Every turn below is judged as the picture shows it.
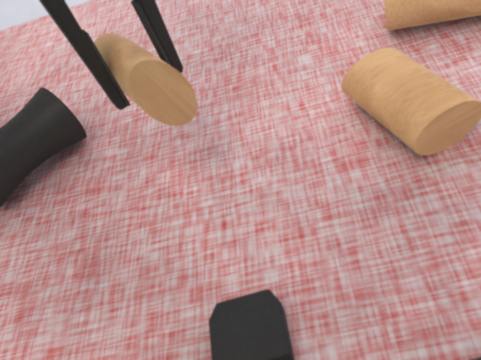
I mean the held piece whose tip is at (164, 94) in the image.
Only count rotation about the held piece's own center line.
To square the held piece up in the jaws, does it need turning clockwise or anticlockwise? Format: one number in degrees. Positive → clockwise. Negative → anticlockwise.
18
